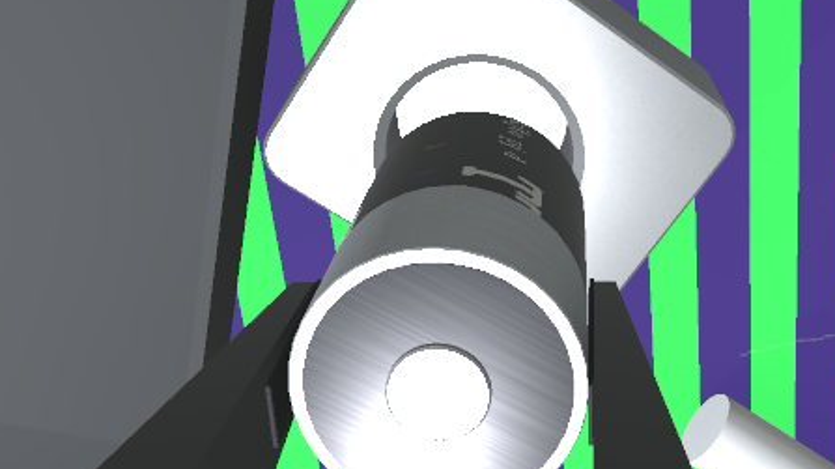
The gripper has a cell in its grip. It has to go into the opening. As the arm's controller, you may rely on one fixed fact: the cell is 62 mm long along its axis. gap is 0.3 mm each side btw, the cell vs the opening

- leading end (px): [477, 216]
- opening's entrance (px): [479, 158]
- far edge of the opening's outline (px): [474, 245]
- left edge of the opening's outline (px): [384, 151]
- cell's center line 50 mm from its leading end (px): [448, 348]
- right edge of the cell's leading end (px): [584, 225]
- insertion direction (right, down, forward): [-0.08, -0.45, 0.89]
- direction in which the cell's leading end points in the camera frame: [-0.03, -0.40, 0.92]
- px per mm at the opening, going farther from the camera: 5.4
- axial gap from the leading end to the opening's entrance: 0.0328 m
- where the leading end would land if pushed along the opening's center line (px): [482, 149]
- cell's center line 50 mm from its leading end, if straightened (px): [468, 369]

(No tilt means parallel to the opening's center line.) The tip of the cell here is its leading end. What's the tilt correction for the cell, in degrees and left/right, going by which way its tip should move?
3° left

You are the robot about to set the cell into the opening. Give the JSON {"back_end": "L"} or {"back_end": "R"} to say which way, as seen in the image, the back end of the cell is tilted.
{"back_end": "L"}

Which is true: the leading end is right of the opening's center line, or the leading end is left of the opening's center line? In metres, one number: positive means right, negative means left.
0.0003

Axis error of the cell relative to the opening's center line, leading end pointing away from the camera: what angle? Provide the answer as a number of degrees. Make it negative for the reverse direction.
3

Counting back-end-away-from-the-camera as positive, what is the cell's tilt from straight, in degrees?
-3 degrees

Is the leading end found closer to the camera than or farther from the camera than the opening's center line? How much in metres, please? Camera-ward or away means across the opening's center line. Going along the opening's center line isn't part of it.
closer, 0.0019 m

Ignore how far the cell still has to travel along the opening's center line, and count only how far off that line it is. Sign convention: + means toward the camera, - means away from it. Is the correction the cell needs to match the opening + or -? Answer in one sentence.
The correction is -.
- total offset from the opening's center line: 0.0019 m
